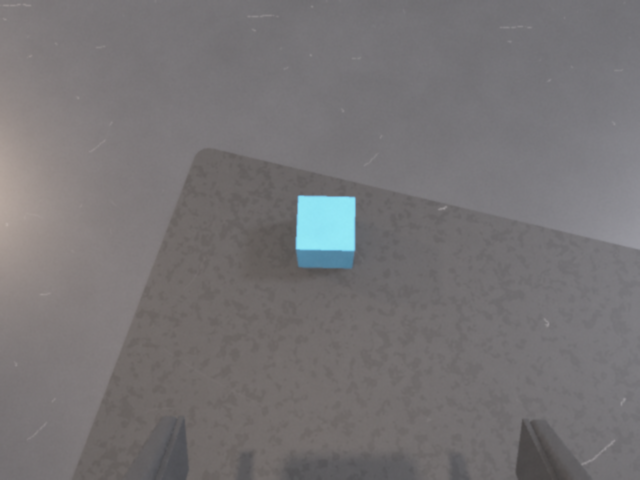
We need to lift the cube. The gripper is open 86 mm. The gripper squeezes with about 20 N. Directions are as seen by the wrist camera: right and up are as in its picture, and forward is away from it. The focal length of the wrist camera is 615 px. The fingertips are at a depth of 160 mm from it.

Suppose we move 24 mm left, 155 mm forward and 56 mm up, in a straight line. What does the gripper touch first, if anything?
Nothing

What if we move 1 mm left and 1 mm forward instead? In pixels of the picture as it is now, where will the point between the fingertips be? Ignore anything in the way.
(347, 442)

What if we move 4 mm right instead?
(367, 444)
